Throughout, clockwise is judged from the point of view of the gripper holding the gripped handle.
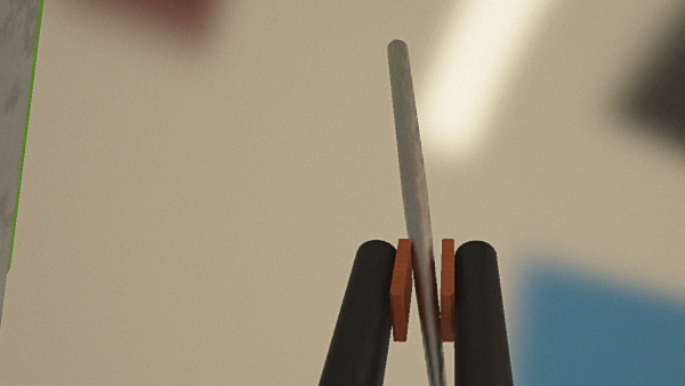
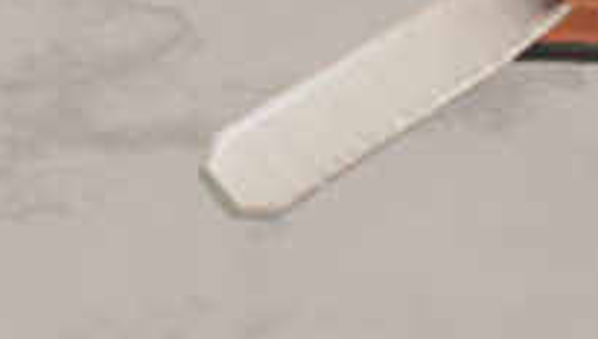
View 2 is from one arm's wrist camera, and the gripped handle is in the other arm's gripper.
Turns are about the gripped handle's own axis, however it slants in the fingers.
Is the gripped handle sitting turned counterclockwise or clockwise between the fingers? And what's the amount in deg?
0°
